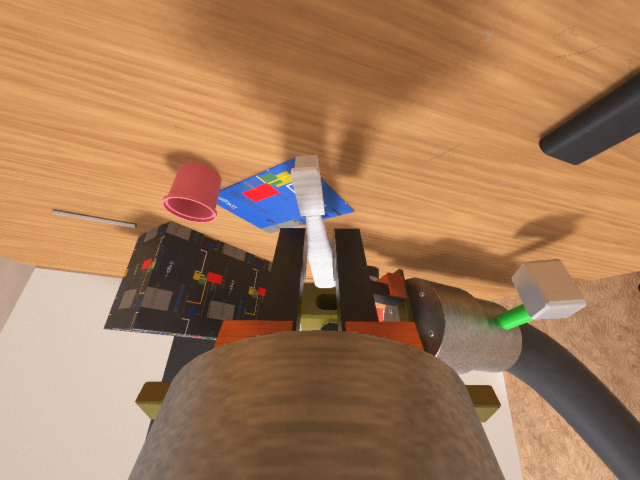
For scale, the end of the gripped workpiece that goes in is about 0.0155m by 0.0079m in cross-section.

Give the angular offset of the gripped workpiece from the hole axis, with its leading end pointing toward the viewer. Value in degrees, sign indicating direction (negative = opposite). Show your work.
If it were straight, the gripped workpiece would be seen about 27° from end-on
It's seen about 27° from end-on
Its back end leans 27 - 27 = 0°
Answer: 0
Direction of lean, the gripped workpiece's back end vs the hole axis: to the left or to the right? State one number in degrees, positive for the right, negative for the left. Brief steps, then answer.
Leading end at [326, 284]
50 mm back along its center line: [318, 243]
If it were straight, that would be at [328, 242]
The difference has a component of 10.2 px to the left
At about 1.85 px/mm, that's 10.2 / 1.85 = 5.5 mm
Its back end leans asin(5.5 / 50) = 6° that way, so its leading end points to the right
Answer: -6
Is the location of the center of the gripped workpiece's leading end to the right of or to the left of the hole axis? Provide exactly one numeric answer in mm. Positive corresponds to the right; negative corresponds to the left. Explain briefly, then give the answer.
Leading end at [326, 284], hole at [329, 301]
Gap along the axis ≈ 21.7 mm
Pushed straight in, it lands at [325, 297]
Its miss has a component of 3.6 px to the left
Scale that way ≈ 1.32 px/mm
Offset = 3.6 / 1.32 = 2.7 mm
Answer: -2.7
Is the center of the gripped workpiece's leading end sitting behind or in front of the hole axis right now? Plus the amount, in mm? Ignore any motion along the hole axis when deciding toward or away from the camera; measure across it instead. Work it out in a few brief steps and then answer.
Leading end at [326, 284], hole at [329, 301]
Gap along the axis ≈ 21.7 mm
Pushed straight in, it lands at [325, 297]
Its miss has a component of 3.6 px away from the viewer
Scale that way ≈ 1.24 px/mm
Offset = 3.6 / 1.24 = 2.9 mm
Answer: Behind, 2.9 mm
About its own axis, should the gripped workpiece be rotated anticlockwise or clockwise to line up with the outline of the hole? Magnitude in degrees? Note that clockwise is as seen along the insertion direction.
0 degrees
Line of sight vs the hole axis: 23 degrees
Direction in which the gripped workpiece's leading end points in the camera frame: [0.10, 0.58, 0.81]
